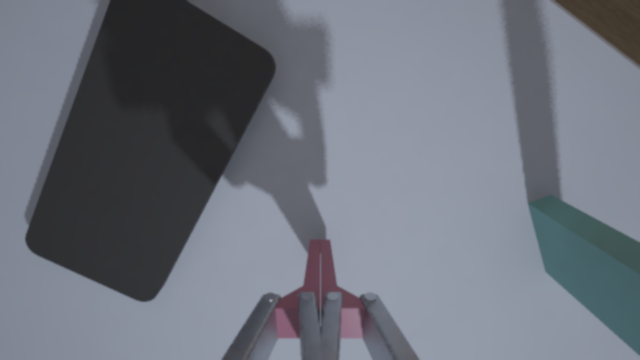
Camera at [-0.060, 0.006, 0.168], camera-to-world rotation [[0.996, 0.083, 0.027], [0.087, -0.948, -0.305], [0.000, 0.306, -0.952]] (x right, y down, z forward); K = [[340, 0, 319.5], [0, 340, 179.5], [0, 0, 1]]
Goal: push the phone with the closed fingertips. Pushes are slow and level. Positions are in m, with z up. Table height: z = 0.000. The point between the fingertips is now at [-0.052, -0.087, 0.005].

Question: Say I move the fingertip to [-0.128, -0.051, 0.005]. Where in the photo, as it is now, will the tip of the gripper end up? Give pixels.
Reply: [175, 178]

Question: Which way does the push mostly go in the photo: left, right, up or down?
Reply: left

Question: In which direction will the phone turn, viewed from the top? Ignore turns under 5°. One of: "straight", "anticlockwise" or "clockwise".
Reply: straight
